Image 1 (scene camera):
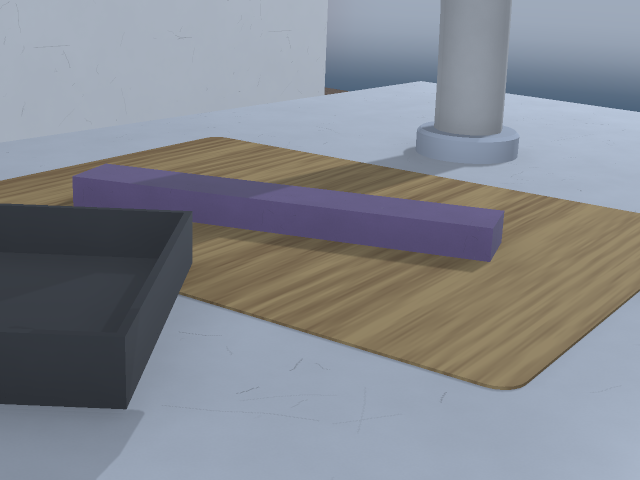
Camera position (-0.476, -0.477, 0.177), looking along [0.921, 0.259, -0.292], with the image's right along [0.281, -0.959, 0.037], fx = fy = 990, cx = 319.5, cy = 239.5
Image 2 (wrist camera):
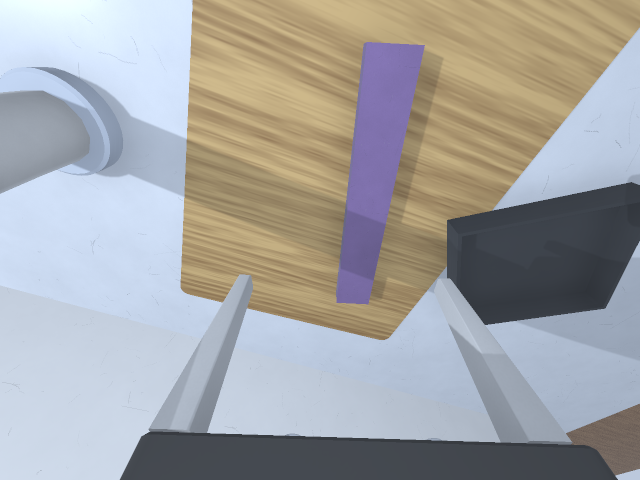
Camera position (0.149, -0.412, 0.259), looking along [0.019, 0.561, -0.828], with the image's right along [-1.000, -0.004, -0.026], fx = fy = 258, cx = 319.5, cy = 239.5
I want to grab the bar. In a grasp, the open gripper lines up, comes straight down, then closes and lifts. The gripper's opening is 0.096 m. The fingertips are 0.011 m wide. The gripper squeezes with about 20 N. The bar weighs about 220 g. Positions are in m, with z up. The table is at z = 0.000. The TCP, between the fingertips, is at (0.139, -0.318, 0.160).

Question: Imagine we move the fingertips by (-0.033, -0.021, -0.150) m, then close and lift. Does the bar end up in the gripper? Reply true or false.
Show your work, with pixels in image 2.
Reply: Open fingertips: (321, 157) and (422, 158)
Their height above the table: 0.010 m
Way in: clear.
The fingers overlap it by 0.010 m from their tips.
Width at the pads: 0.042 m
Once gripped, the pads press on it head-on.
Weight: about 220 g
Center of mass: (366, 206), 0.052 m horizontally from the middle of where it's gripped
The pads can hold that.
Answer: true

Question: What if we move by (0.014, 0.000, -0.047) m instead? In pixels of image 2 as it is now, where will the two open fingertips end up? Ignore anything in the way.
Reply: (248, 232) and (390, 234)

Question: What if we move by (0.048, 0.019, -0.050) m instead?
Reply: (206, 250) and (338, 253)
